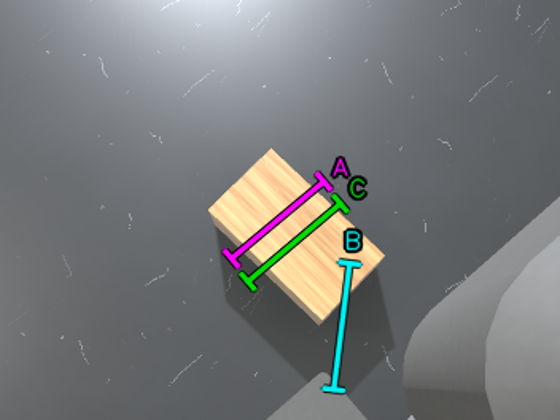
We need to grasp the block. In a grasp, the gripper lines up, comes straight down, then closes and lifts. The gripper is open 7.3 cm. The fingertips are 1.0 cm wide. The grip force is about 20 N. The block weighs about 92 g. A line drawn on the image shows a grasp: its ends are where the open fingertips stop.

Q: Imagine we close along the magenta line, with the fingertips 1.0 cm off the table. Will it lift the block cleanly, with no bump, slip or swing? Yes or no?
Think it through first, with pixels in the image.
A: Open fingertips: (231, 258) and (323, 181)
Way in: clear.
The fingers overlap it by 2.4 cm from their tips.
Width at the pads: 5.0 cm
Once gripped, the pads press on it head-on.
Weight: about 92 g
Center of mass: (295, 239), 1.7 cm horizontally from the middle of where it's gripped
The pads can hold that.
Answer: Yes
